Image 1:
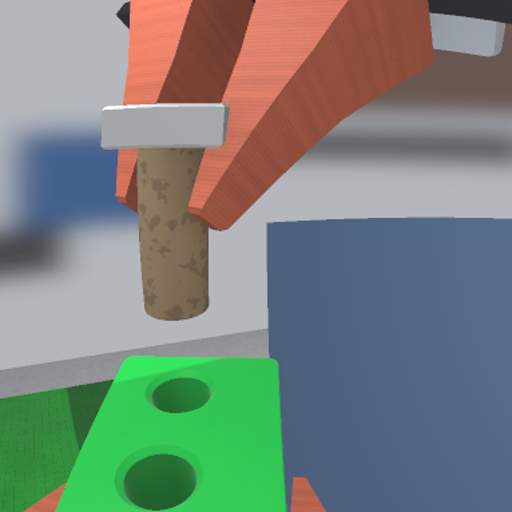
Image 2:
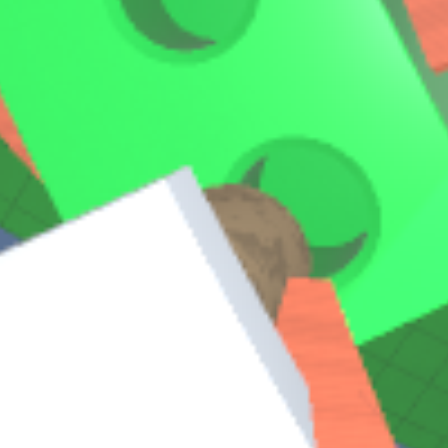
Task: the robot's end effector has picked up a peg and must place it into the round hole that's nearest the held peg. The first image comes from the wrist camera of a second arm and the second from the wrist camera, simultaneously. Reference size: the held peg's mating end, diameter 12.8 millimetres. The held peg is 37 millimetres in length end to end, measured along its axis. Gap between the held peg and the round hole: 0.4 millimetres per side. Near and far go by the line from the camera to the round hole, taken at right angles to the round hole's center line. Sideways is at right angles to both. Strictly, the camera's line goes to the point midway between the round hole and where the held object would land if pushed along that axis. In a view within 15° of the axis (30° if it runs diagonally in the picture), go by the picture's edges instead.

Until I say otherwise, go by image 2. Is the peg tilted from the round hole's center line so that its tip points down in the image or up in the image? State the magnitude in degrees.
0 degrees
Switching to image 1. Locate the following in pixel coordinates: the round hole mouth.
x=180, y=389
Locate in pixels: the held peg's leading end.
x=176, y=305
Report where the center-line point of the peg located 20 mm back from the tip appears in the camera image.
x=173, y=203
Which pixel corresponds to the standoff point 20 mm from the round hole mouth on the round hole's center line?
x=170, y=308
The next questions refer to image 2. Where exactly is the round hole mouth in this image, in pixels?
x=298, y=218
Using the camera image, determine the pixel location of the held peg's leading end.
x=235, y=259
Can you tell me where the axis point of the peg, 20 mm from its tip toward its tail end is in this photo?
x=174, y=319
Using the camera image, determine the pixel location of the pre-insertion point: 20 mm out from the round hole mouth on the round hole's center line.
x=264, y=262
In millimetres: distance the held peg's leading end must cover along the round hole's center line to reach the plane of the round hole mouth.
21.3 mm
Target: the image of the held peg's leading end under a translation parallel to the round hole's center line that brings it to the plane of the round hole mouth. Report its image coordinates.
x=275, y=212
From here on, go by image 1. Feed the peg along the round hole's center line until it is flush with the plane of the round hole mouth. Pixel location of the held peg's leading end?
x=187, y=394
